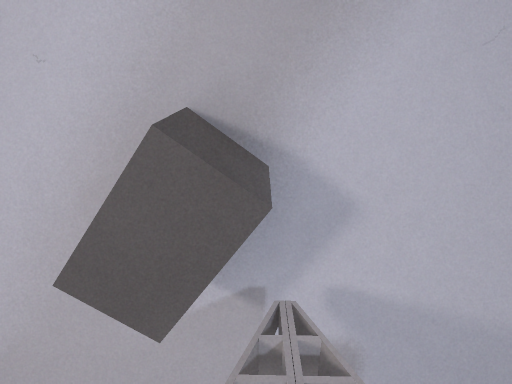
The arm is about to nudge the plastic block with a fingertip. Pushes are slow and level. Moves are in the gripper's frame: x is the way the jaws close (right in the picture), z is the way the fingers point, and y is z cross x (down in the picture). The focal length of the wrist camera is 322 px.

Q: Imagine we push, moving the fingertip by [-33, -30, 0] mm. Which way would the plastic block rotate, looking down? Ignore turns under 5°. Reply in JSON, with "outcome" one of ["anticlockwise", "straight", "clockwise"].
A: {"outcome": "straight"}

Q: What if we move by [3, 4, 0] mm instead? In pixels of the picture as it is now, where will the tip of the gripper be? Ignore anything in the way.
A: [291, 321]

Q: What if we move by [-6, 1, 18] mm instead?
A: [266, 282]

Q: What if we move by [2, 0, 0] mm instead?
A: [288, 312]

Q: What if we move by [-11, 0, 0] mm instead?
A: [255, 311]

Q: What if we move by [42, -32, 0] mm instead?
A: [415, 236]
